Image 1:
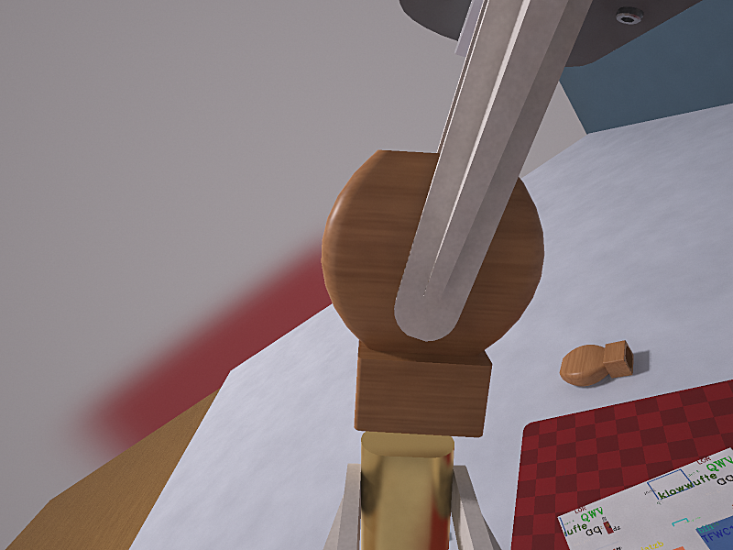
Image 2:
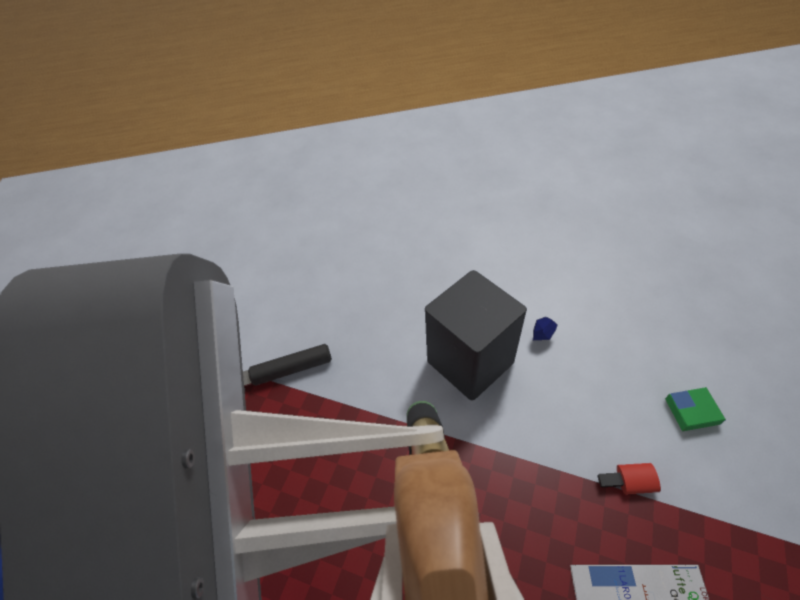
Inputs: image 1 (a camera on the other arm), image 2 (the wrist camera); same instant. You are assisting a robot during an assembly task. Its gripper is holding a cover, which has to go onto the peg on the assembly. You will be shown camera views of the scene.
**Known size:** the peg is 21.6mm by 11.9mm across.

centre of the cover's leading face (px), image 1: (414, 412)
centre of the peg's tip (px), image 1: (407, 440)
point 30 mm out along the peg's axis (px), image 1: (410, 318)
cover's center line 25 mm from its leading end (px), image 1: (424, 306)
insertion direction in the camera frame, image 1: [0.00, 0.97, 0.24]
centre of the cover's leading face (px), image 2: (431, 502)
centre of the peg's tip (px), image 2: (435, 487)
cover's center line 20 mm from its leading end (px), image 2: (437, 537)
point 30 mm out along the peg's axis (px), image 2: (444, 528)
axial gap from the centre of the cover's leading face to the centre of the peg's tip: 0.0083 m
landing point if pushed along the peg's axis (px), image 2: (430, 492)
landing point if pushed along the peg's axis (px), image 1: (413, 445)
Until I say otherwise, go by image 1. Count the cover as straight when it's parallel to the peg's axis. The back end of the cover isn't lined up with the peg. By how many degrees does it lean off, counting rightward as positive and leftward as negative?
+3°
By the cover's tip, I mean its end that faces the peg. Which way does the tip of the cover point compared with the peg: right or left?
Left
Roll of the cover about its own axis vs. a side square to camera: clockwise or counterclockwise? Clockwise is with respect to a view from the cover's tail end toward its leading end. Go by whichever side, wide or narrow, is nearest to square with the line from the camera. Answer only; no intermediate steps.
counterclockwise
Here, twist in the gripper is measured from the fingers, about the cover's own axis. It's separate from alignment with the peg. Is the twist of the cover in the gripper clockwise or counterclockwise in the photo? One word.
counterclockwise
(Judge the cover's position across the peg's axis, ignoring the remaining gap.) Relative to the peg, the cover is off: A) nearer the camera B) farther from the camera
A
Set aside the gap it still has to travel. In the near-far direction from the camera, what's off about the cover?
It's too near the camera.
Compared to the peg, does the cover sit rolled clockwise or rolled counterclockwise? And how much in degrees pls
3° counterclockwise
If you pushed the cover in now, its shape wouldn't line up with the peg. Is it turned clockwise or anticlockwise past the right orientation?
It's turned anticlockwise past it.
